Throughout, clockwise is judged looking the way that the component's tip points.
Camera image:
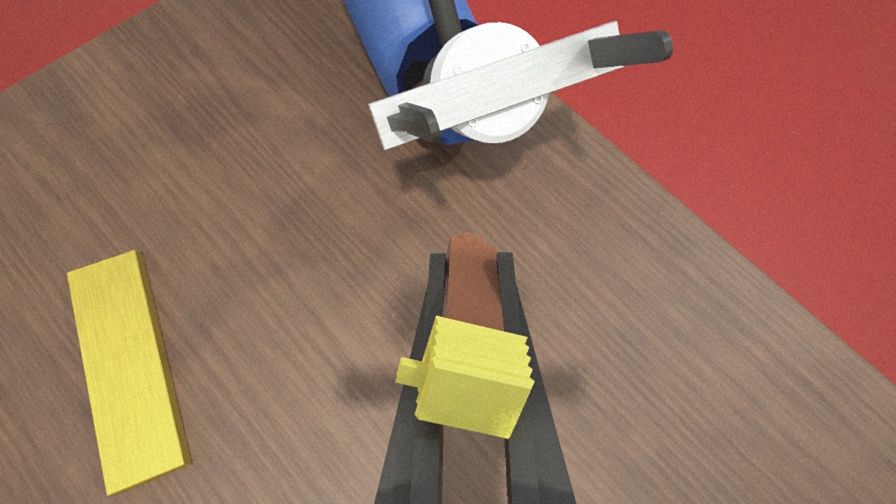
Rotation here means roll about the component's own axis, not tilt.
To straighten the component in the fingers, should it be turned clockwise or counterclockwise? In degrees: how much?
Counterclockwise, 16 deg
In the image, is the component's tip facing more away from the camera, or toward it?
Away
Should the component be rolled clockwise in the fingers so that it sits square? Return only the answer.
No
